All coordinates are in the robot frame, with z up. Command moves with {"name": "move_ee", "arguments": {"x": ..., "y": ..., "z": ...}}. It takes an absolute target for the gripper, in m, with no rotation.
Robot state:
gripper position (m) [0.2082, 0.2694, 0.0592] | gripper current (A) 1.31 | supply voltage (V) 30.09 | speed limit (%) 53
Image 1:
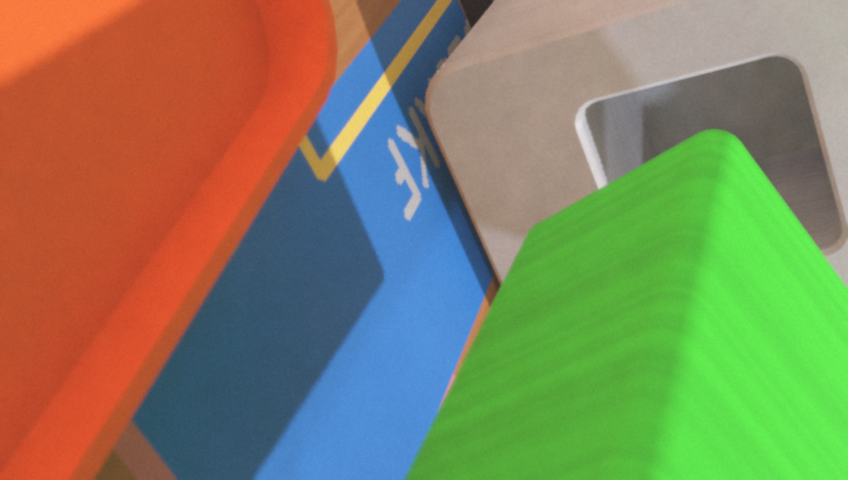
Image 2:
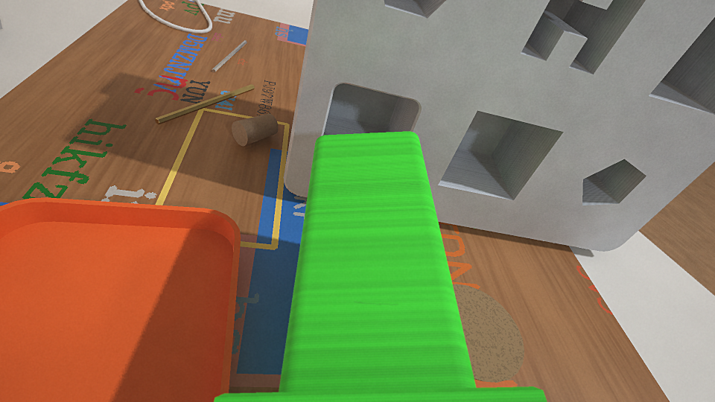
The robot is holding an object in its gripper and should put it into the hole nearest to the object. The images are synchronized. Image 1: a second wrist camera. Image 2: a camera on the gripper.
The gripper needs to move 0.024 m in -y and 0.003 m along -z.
{"name": "move_ee", "arguments": {"x": 0.2082, "y": 0.2454, "z": 0.0562}}
